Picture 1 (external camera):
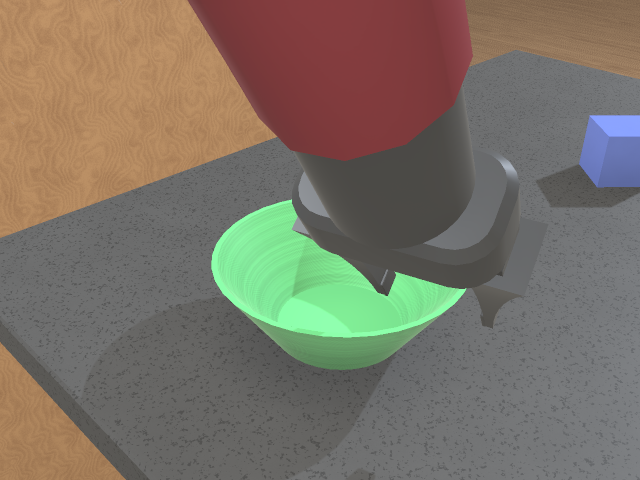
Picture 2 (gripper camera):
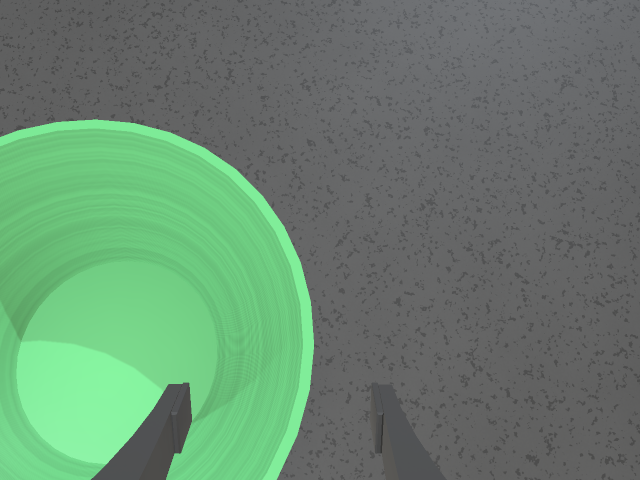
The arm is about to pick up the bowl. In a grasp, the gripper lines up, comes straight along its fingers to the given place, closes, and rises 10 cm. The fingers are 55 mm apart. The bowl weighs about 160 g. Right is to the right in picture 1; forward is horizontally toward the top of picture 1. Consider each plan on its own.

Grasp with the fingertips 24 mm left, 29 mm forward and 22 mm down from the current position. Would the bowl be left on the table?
Yes

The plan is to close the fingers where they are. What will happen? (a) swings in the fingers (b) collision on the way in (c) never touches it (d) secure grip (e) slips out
e

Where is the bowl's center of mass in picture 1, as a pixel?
[340, 295]

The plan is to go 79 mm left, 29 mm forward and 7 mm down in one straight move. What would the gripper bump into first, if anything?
The bowl

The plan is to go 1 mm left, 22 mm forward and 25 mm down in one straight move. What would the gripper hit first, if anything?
Nothing

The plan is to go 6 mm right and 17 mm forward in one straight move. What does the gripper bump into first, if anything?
Nothing

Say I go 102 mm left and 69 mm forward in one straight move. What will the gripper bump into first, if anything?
The bowl
